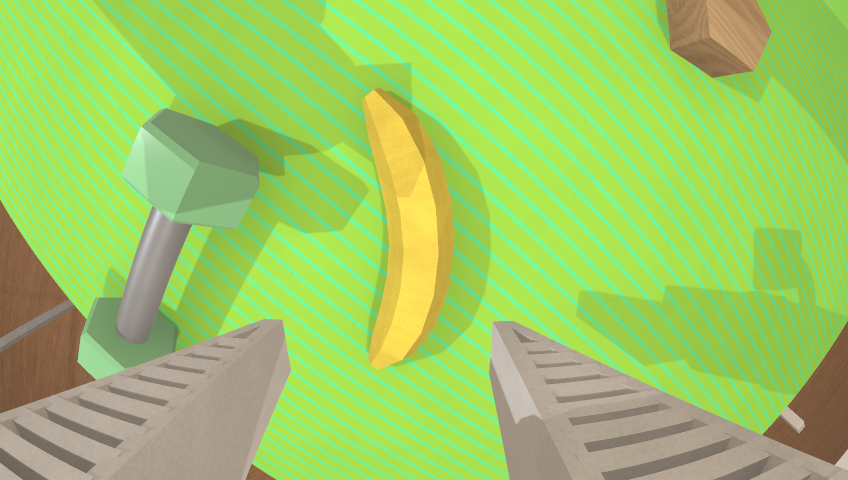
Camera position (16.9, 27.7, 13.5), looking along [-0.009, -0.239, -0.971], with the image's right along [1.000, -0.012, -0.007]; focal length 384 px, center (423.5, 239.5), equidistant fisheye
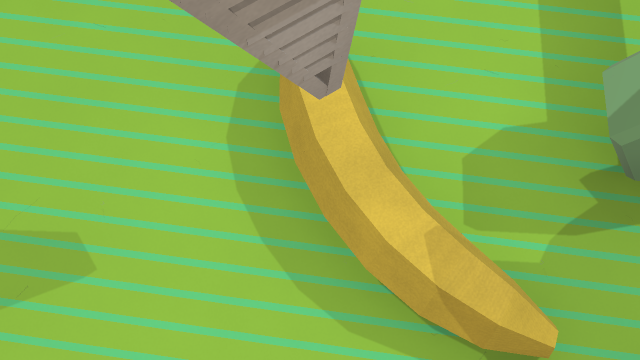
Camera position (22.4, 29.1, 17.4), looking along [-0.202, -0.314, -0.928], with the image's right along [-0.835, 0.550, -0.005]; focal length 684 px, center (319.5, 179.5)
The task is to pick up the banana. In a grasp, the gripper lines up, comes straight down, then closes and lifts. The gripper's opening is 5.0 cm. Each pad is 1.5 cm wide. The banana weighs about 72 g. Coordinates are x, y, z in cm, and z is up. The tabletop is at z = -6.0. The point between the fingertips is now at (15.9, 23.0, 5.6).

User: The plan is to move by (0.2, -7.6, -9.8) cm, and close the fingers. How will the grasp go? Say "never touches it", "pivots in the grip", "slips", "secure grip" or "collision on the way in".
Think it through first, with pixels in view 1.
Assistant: Open fingertips: (368, 377) and (458, 378)
Their height above the table: 1.8 cm
Way in: clear.
Between the pads: nothing. They close 0.3 cm short of it.
Answer: never touches it

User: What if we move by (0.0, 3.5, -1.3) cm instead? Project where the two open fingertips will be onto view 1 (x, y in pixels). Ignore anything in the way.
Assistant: (288, 196) and (488, 193)

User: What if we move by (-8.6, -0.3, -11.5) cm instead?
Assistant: (219, 243) and (297, 243)

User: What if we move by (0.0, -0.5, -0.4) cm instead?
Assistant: (294, 356) and (487, 358)

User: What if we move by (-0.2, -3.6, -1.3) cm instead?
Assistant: (312, 422) and (469, 426)

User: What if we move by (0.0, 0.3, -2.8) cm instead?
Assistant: (314, 293) and (477, 293)

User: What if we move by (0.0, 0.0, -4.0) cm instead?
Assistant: (325, 289) and (472, 288)

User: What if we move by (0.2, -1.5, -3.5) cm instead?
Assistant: (330, 334) and (478, 334)
